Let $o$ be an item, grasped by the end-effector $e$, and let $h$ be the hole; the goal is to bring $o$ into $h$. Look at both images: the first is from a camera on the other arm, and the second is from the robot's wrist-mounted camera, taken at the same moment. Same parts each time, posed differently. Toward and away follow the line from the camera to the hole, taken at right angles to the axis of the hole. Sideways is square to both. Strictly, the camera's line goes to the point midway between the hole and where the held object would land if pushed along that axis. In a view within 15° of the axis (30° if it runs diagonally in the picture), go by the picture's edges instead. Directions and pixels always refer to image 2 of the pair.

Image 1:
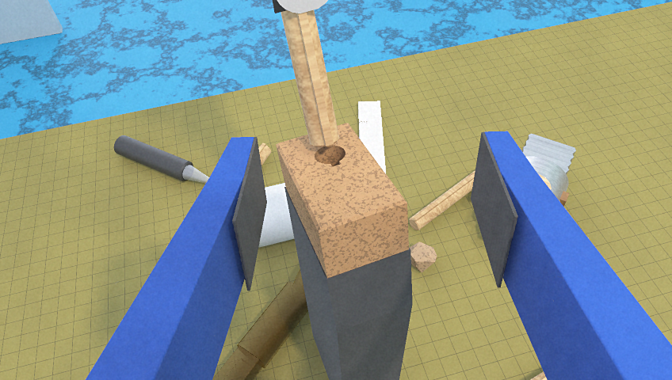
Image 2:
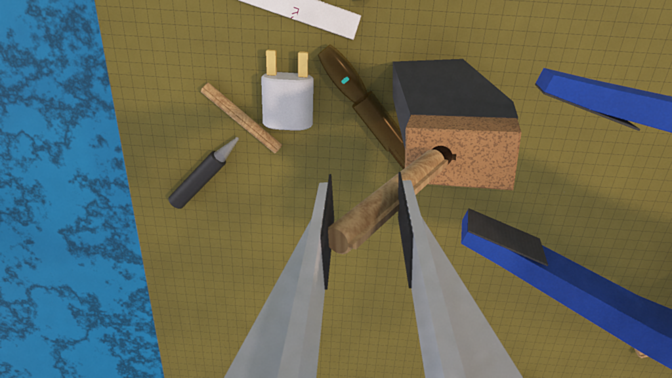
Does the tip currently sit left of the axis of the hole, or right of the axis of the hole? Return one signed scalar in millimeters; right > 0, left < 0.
-2
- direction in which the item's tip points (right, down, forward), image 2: [0.55, -0.37, 0.75]
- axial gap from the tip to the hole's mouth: 3 mm

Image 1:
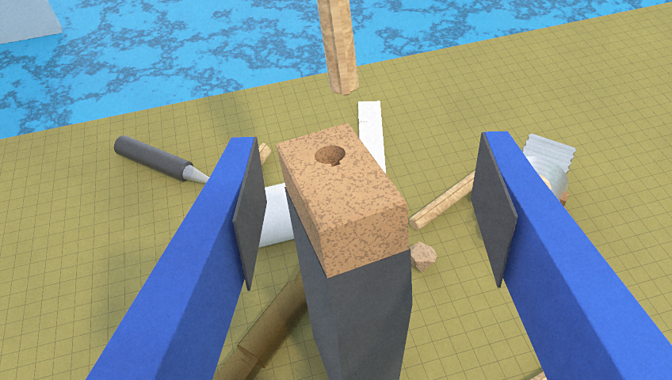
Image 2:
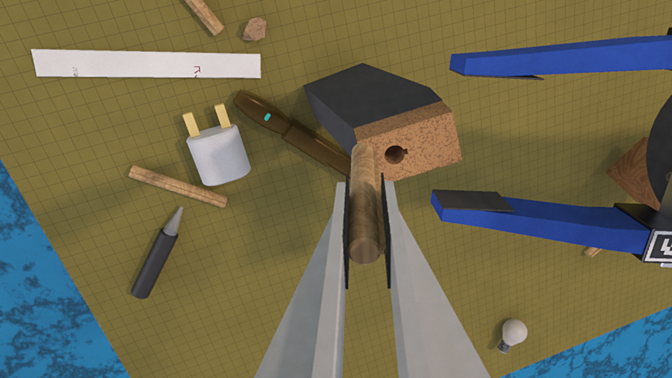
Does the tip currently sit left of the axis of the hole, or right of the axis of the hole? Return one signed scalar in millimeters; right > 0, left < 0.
-13
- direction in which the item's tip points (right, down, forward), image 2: [0.04, -0.45, 0.89]
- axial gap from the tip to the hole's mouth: 13 mm

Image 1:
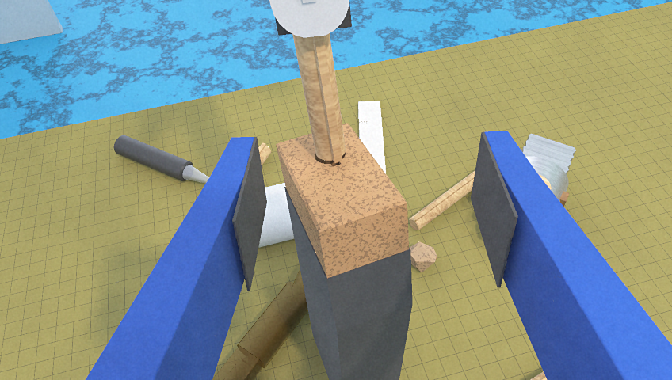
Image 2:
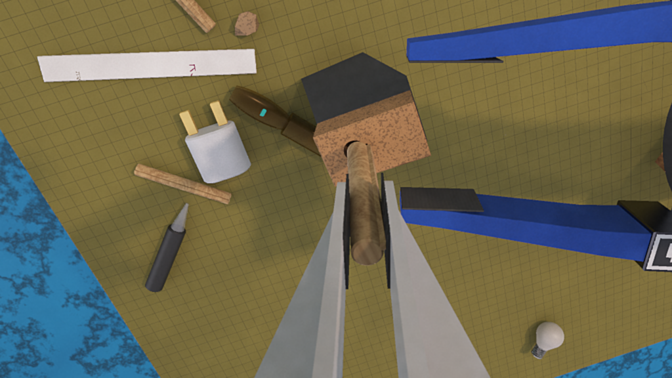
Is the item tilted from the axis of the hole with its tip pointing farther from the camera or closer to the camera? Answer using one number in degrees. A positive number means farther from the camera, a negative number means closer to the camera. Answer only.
0
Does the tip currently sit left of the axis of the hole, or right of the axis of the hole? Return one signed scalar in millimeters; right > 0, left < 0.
1
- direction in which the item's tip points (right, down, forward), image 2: [0.00, -0.46, 0.89]
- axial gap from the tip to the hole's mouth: 2 mm

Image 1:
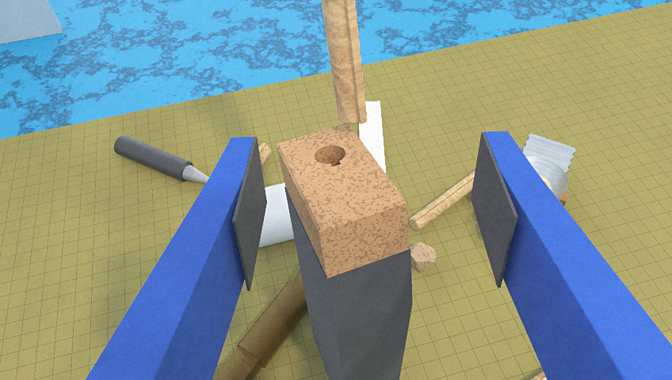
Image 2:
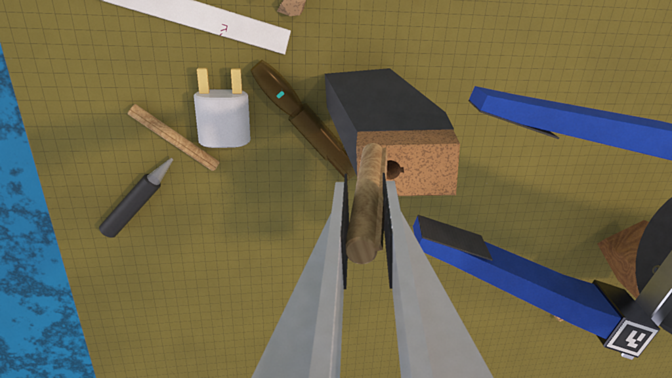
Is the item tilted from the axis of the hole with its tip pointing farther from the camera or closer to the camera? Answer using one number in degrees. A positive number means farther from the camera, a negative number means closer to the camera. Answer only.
0
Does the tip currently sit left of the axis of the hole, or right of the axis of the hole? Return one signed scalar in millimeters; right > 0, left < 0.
-7
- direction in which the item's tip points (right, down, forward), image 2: [0.11, -0.45, 0.89]
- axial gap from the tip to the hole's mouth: 6 mm

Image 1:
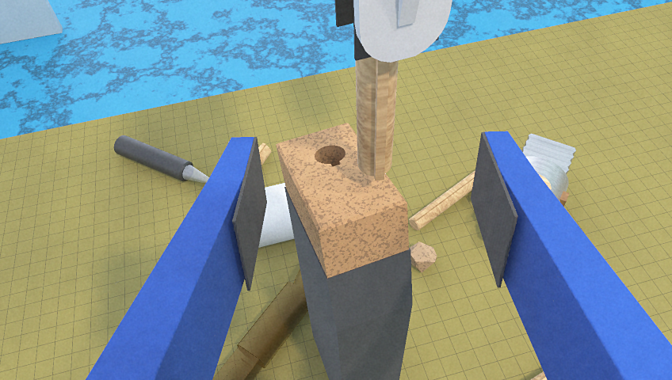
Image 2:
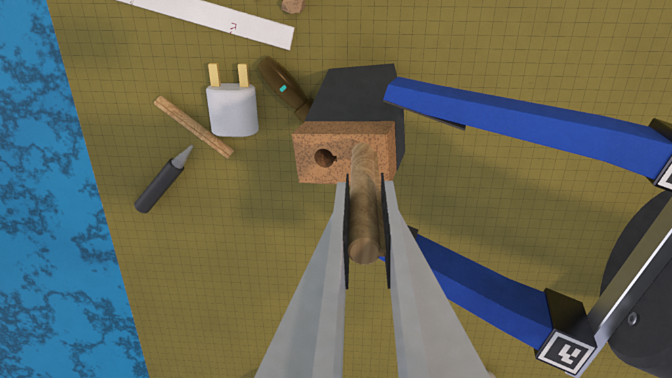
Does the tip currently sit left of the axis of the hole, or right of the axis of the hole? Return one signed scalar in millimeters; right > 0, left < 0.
20
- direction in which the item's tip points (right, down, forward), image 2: [0.04, -0.45, 0.89]
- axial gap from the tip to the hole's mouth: 8 mm

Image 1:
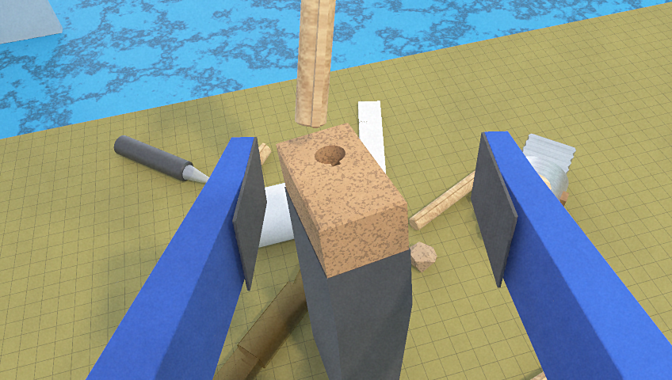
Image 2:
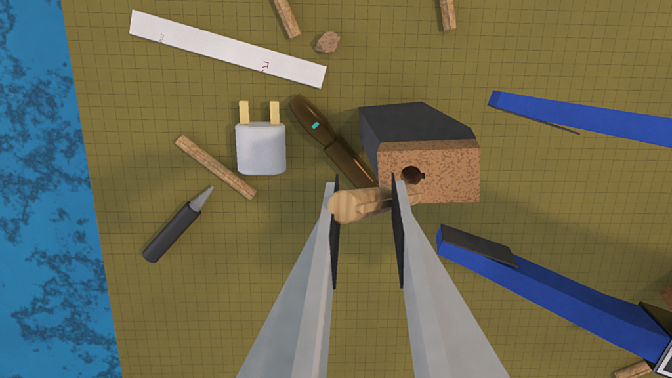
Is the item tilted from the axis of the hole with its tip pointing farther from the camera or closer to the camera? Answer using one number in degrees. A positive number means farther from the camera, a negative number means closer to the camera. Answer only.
16
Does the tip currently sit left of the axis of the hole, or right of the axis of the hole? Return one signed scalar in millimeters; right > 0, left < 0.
1
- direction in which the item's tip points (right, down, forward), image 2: [0.41, -0.03, 0.91]
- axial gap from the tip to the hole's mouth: 13 mm
